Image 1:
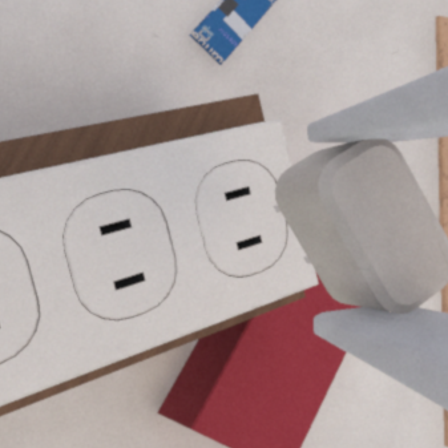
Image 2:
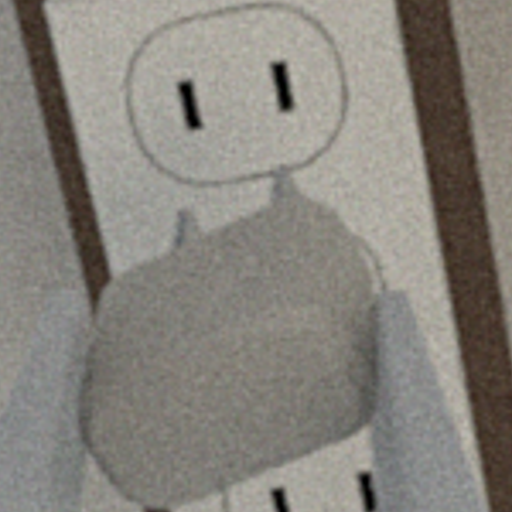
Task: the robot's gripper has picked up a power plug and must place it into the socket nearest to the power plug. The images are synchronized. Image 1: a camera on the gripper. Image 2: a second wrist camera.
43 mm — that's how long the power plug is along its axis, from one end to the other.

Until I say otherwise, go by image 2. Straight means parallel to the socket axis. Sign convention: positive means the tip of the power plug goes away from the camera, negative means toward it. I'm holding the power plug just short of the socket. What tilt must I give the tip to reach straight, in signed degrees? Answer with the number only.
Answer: 10.6

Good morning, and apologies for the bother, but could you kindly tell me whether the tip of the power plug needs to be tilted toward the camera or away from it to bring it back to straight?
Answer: Away

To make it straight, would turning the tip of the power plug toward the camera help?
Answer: No

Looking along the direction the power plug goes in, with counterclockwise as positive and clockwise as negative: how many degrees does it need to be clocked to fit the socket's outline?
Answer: -16.3°

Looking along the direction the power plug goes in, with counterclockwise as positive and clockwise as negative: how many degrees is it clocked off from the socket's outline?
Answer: 16.3°

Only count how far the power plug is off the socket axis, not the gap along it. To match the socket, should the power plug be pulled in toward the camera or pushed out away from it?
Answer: Pulled in

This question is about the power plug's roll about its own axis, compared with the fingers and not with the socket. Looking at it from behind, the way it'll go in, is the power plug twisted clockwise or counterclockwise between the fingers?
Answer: counterclockwise

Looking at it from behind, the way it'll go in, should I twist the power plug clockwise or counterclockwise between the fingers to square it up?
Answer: clockwise

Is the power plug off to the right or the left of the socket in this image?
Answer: The right

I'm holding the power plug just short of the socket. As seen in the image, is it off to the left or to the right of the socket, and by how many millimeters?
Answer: To the right, 2 mm

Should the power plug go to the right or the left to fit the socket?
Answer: It should go to the left.
